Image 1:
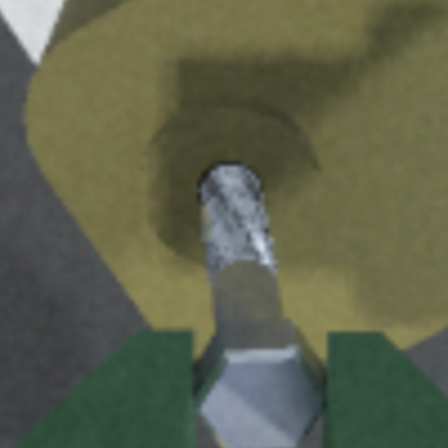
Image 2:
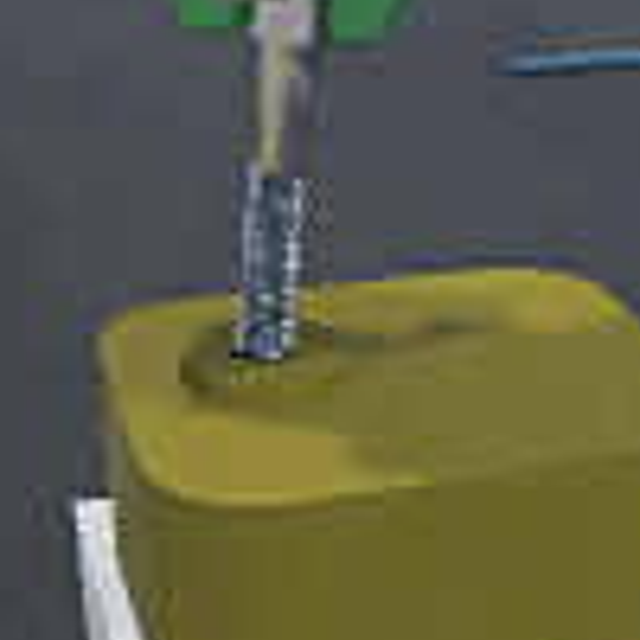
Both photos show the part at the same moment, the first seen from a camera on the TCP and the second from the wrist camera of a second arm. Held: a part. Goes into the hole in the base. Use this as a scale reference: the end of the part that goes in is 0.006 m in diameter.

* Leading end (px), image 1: x=230, y=191
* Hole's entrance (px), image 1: x=229, y=190
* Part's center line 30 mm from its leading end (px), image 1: x=253, y=348
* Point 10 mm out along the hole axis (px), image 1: x=226, y=237
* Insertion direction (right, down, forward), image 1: [0.05, -0.21, 0.98]
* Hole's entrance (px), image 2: x=263, y=349
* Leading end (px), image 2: x=264, y=345
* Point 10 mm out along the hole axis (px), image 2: x=262, y=259
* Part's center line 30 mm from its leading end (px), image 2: x=290, y=65
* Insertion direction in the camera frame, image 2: [-0.07, 0.96, 0.29]
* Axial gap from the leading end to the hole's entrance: 0.4 mm
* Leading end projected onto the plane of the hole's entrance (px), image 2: x=264, y=348
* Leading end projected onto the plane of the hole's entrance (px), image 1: x=230, y=189
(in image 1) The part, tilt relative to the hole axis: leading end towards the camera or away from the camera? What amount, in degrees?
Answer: Away, 1°
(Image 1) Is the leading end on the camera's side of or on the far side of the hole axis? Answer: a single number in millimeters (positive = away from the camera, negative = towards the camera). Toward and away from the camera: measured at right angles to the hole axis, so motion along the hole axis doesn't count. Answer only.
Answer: -0.1
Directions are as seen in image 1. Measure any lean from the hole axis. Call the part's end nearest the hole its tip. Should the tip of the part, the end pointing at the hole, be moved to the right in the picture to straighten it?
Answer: Yes
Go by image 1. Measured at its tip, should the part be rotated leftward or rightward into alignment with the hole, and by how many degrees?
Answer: Rightward, 5°
